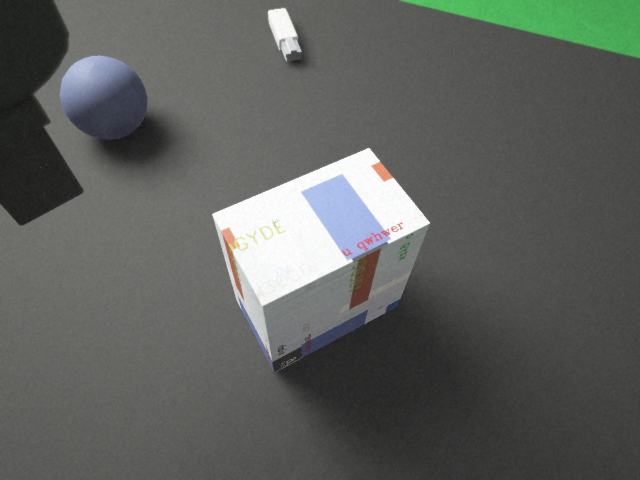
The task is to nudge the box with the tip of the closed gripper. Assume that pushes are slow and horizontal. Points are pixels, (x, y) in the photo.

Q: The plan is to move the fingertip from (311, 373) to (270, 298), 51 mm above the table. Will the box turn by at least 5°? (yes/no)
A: yes
